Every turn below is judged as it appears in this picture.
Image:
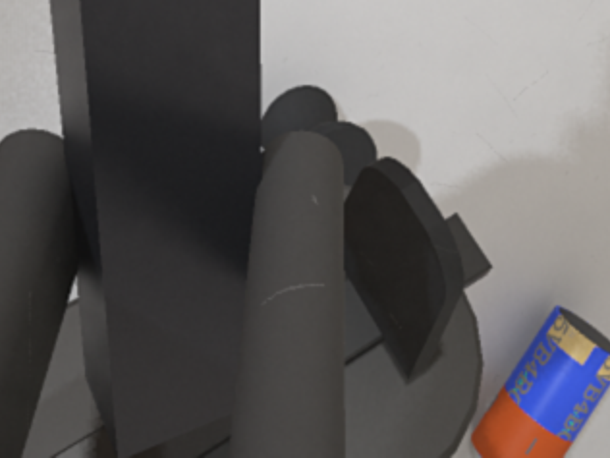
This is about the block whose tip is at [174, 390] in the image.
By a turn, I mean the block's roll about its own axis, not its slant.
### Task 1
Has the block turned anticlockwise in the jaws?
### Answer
Yes

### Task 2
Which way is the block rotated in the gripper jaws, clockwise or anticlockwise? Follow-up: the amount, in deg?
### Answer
28° anticlockwise
